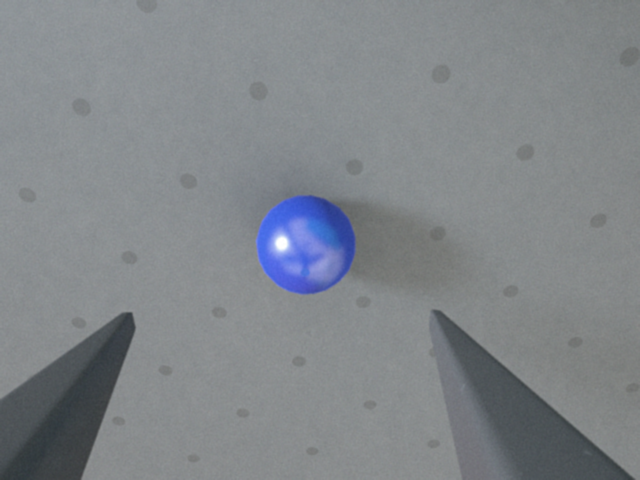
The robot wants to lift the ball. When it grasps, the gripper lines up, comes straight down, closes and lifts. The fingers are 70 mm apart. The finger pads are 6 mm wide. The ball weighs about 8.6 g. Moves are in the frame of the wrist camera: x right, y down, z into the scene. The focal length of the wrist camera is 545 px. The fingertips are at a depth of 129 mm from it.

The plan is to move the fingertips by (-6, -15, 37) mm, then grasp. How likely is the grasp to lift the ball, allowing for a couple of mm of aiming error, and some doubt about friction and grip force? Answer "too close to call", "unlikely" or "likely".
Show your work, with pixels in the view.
Open fingertips: (156, 254) and (385, 252)
Their height above the table: 17 mm
Way in: clear.
The fingers overlap it by 14 mm from their tips.
Width at the pads: 29 mm
Once gripped, the pads press on it about 10° from head-on.
Weight: about 8.6 g
Center of mass: (306, 244), 2 mm horizontally from the middle of where it's gripped
The pads can hold that.
Answer: likely
